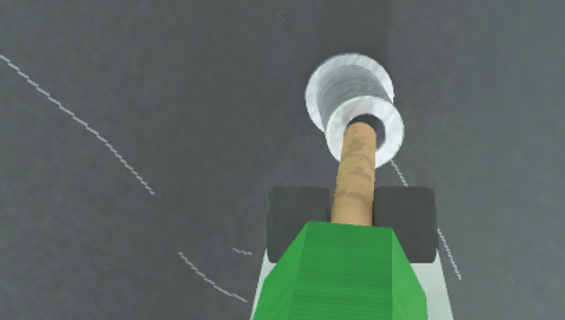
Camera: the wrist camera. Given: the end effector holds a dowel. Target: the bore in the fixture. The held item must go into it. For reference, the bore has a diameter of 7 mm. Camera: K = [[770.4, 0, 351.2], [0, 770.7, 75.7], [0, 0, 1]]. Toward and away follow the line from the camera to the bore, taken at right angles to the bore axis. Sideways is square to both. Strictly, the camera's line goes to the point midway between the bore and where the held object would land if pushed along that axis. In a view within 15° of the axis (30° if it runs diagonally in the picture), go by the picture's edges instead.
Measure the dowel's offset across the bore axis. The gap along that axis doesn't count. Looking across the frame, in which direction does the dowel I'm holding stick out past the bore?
To the left.
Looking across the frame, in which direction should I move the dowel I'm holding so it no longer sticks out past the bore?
To the right.
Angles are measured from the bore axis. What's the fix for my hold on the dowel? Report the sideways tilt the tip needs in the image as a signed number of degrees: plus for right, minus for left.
-10°
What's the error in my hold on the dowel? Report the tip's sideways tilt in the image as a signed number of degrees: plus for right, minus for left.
10°
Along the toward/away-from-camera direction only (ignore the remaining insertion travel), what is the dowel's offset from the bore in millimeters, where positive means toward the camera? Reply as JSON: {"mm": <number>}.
{"mm": 0.6}
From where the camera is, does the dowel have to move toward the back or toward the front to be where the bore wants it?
back
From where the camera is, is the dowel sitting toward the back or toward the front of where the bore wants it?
front
